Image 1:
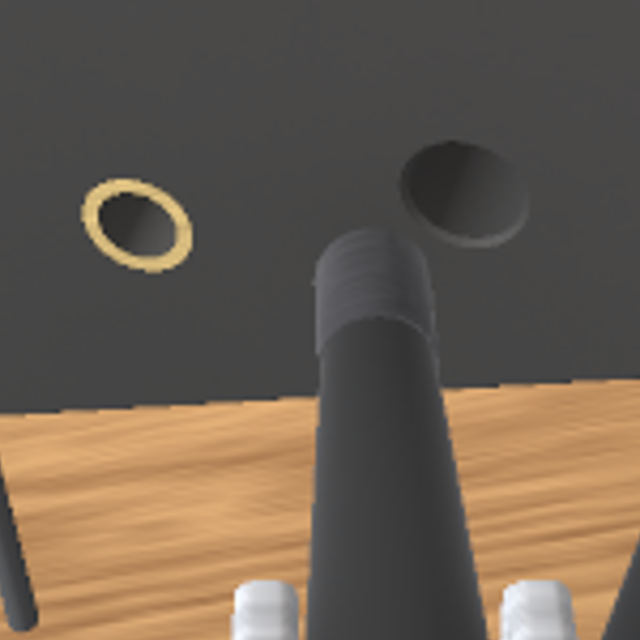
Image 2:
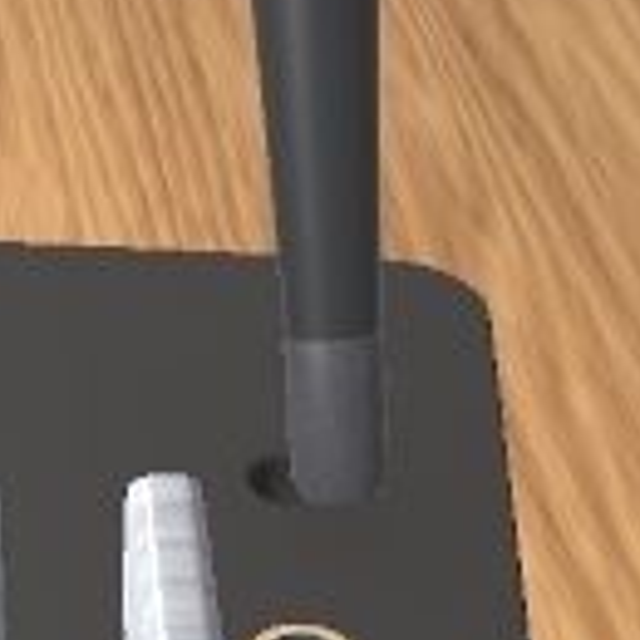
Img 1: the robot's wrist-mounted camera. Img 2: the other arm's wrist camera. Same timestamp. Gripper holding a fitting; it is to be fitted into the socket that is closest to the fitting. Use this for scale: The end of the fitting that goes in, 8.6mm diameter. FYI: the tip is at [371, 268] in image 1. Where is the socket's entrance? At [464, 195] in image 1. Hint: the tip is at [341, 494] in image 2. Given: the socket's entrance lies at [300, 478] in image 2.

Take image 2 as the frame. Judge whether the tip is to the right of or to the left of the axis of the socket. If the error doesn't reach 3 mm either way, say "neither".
right
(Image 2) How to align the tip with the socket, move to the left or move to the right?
left
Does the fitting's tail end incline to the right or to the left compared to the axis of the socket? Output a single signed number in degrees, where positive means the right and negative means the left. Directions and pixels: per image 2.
-8.2
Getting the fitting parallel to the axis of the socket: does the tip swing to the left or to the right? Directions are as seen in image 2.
left
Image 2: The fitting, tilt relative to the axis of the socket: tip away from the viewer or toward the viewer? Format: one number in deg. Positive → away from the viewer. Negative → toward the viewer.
-19.6
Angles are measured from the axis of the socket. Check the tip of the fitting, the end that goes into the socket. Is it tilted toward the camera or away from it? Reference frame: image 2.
Toward the camera
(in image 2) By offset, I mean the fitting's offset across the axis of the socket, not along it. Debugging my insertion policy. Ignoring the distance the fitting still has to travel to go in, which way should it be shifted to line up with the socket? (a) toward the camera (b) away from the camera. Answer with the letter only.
b
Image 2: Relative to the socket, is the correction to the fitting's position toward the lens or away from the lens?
Away from the lens
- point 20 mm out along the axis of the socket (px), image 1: [394, 377]
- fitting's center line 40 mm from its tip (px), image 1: [391, 574]
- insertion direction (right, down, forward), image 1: [0.29, -0.73, 0.62]
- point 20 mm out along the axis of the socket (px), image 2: [317, 286]
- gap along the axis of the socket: 3 mm
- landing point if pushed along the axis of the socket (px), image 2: [338, 526]
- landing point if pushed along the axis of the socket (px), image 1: [383, 238]
